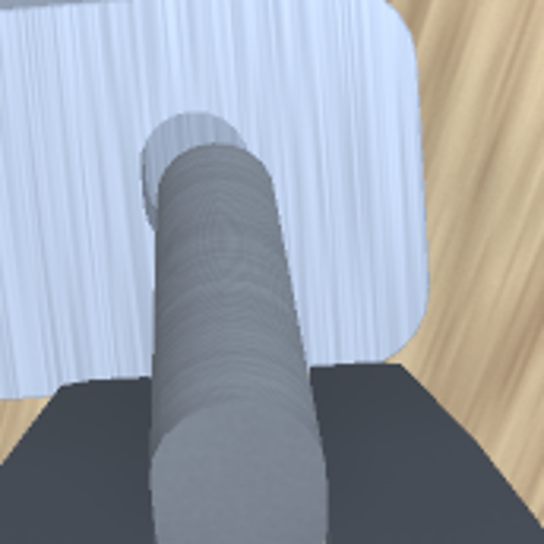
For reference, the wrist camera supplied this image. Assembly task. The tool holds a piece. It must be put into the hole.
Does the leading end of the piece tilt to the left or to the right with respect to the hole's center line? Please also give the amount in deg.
0°
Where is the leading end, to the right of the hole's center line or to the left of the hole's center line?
right
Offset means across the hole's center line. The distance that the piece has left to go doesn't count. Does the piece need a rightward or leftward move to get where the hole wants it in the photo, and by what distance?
Leftward, 2.0 mm
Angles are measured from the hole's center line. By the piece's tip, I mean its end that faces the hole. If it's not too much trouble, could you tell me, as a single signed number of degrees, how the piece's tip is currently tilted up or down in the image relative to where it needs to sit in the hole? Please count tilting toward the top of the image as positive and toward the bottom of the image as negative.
+11°
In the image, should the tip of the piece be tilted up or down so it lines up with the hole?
down
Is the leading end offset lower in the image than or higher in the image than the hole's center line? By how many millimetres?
4.1 mm higher
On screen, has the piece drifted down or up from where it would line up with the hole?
Up
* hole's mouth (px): [196, 182]
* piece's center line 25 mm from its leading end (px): [225, 320]
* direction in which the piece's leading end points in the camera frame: [-0.07, -0.36, 0.93]
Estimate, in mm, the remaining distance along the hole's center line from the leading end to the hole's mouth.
Can't tell exactly from nearly end-on: roughly 27 to 48 mm. A look from the side would help.
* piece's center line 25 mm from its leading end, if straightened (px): [223, 275]
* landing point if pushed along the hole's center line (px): [209, 155]
